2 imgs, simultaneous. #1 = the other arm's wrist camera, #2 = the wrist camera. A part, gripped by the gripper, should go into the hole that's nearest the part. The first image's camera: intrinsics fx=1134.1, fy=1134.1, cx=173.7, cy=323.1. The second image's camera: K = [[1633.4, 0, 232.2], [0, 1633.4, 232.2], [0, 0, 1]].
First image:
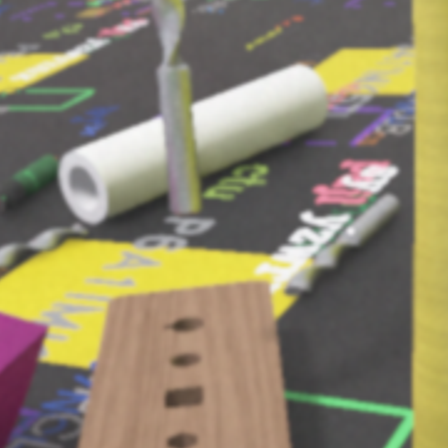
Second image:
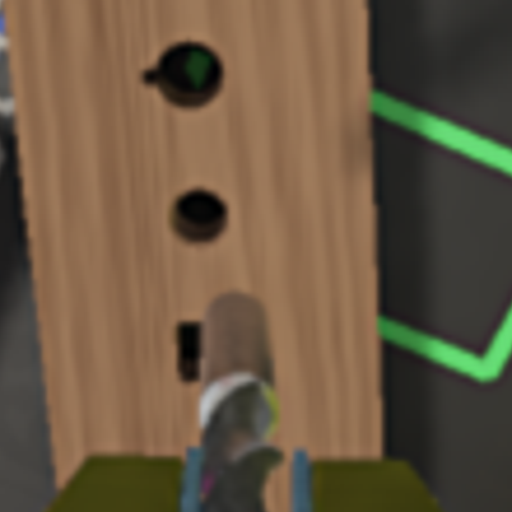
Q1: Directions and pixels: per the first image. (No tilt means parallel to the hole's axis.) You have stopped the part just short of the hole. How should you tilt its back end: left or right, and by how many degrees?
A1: Left, 3°
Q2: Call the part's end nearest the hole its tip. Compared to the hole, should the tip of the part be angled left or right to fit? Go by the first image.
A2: Right.
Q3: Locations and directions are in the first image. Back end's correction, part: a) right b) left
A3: b
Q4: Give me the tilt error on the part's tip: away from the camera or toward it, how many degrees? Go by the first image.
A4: Toward the camera, 8°
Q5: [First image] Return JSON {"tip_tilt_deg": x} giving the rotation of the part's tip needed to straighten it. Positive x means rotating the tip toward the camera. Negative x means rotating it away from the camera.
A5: {"tip_tilt_deg": -8}
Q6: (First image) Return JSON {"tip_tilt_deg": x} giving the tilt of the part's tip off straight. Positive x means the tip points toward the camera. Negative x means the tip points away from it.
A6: {"tip_tilt_deg": 8}
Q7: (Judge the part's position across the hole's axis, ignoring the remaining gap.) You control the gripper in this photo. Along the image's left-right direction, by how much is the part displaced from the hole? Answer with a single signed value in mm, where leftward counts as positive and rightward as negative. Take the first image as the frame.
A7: -5 mm
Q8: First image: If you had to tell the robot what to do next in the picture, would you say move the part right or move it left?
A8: I'd say move it left.
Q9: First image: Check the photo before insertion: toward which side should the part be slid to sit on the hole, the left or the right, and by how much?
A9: The left, 5 mm
